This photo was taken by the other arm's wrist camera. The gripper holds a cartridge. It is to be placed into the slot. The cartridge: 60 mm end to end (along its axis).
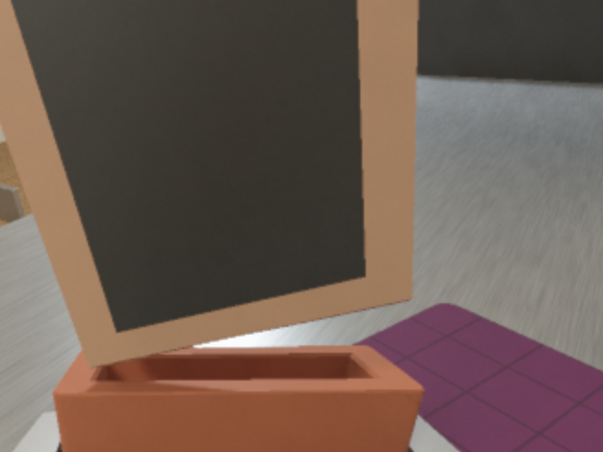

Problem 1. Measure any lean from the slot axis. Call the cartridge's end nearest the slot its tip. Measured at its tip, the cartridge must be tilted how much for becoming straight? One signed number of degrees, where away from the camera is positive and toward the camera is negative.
-2°

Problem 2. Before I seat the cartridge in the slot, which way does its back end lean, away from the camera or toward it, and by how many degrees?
Toward the camera, by 2 degrees.

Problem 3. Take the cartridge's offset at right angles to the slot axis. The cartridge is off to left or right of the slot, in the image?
Right

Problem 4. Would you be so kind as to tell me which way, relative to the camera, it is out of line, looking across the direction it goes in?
Toward the camera

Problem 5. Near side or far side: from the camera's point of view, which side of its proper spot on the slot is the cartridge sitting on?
Near side

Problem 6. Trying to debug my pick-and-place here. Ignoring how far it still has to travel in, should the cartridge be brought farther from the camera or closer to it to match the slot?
Farther

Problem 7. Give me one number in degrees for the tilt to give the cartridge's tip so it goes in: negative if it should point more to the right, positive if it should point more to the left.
+13°

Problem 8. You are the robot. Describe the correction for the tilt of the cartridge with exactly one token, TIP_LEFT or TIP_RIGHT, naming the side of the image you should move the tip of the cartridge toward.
TIP_LEFT
